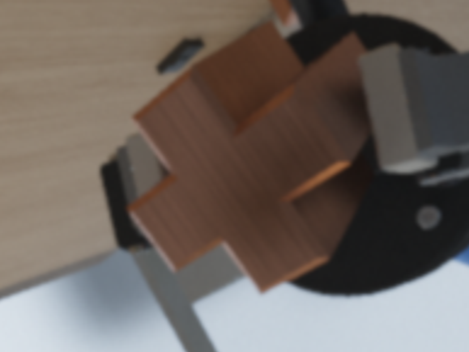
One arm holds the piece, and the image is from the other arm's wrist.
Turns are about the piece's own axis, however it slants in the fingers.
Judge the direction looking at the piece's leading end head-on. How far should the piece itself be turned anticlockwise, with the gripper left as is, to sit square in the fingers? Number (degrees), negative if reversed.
-17.7

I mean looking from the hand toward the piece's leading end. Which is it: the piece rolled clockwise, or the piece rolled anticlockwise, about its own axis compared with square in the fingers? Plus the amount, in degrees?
Clockwise, 17.7°
